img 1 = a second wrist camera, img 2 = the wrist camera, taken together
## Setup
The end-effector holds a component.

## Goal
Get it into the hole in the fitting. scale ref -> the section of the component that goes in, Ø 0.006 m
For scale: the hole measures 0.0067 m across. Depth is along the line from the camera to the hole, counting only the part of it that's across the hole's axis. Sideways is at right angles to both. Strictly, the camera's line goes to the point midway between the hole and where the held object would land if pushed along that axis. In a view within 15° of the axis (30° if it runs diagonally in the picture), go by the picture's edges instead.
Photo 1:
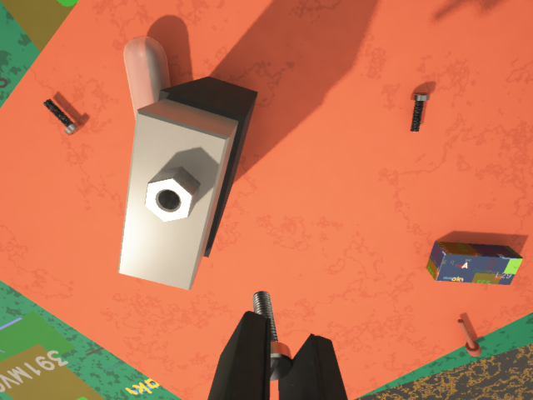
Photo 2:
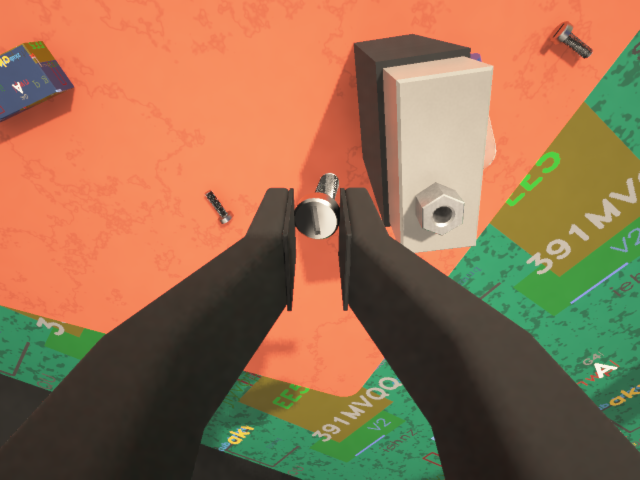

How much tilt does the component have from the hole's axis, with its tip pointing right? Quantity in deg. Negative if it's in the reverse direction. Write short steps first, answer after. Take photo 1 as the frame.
Tip at [261, 296]
20 mm back along its center line: [269, 353]
If it were straight, that would be at [258, 349]
The difference has a component of 12.1 px right
At about 3.65 px/mm, that's 12.1 / 3.65 = 3.3 mm
Its tail end leans asin(3.3 / 20) = 9° that way, so its tip points left
So: -9
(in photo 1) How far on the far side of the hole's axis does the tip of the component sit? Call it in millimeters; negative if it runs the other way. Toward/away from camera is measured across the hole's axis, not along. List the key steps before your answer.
Photo 1: tip at [261, 296], hole at [168, 200]
Photo 2: tip at [329, 181], hole at [443, 216]
Let g be the gap along the axis, d the offset away from photo 1's camera, and s the offset to the right in photo 1
s ≈ 36.9 mm
In photo 1 it looks 8.9 mm out along the axis: 0.52 g + 0.8 d - 0.3 s = 8.9
In photo 2 it looks -25.4 mm out along the axis: 0.55 g - 0.73 d - 0.41 s = -25.4
Solving: g = 7.8 mm, d = 19.9 mm
So: 19.9
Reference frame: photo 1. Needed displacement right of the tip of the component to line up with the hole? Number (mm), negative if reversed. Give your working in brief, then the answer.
Tip at [261, 296], hole at [168, 200]
Gap along the axis ≈ 7.6 mm
Pushed straight in, it lands at [262, 281]
Its miss has a component of 112.9 px right
Scale that way ≈ 3.06 px/mm
Offset = 112.9 / 3.06 = 36.9 mm
So: -36.9
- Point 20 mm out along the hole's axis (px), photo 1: [142, 235]
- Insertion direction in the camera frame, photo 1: [0.02, -0.42, 0.91]
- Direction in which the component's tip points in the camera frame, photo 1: [-0.13, -0.48, 0.87]
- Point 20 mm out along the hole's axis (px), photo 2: [463, 248]
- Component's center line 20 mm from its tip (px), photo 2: [318, 212]
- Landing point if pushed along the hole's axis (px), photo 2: [328, 172]
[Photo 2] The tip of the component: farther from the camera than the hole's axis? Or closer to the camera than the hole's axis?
Closer
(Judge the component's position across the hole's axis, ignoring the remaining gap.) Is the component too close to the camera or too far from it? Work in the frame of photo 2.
Too close
